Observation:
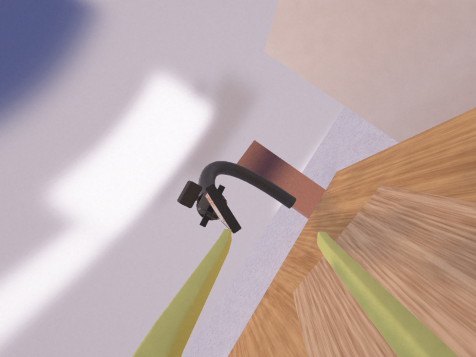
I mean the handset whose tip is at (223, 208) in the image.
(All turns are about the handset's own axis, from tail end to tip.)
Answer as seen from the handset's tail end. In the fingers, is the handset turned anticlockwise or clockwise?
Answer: Anticlockwise
